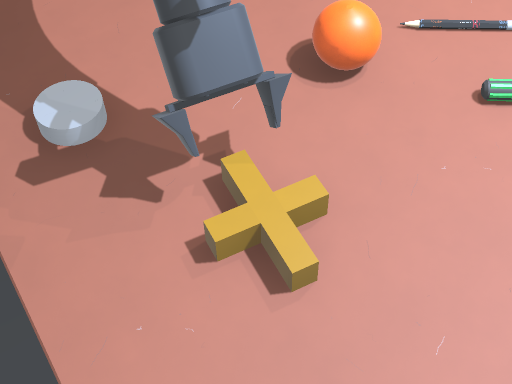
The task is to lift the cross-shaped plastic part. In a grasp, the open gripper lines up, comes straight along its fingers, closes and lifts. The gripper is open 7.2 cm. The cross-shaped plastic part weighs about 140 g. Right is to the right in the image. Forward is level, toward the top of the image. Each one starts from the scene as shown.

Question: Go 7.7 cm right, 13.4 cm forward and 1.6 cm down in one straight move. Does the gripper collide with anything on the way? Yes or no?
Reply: Yes

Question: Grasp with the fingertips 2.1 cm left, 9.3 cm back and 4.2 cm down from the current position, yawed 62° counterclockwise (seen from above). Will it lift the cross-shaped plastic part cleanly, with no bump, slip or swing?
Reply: No

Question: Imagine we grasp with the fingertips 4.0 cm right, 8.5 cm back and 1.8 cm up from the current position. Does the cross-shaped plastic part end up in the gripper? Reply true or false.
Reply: false
